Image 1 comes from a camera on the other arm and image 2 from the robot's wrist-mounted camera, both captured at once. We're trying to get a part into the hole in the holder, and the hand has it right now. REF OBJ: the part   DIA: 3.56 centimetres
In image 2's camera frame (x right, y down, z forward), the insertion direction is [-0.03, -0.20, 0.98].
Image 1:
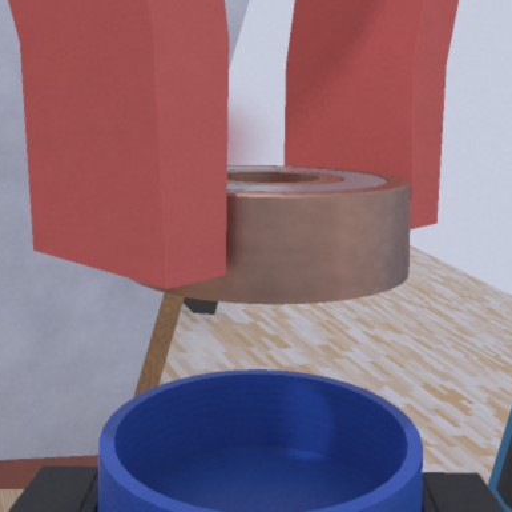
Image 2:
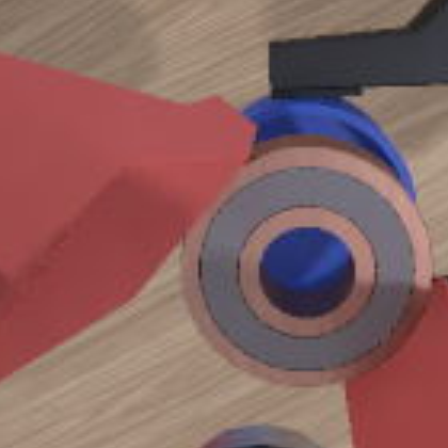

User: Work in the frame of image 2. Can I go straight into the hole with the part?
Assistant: Yes. It's lined up and straight, so push it straight in.
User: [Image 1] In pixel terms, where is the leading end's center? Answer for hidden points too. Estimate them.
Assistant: [266, 264]
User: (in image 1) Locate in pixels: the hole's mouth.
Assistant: [261, 429]
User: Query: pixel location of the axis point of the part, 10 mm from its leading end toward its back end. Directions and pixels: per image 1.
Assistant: [267, 185]
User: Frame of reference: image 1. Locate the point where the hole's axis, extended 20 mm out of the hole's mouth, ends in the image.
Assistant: [263, 271]
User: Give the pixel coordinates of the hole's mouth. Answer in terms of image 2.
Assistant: [304, 216]
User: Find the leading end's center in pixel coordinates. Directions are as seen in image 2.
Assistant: [305, 250]
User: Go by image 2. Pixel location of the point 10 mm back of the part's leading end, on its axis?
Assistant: [307, 270]
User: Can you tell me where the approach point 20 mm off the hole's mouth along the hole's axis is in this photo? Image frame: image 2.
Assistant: [306, 249]
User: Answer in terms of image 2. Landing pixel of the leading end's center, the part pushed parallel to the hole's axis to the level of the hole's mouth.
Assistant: [303, 215]
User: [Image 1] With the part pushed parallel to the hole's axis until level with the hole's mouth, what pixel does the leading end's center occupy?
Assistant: [263, 429]
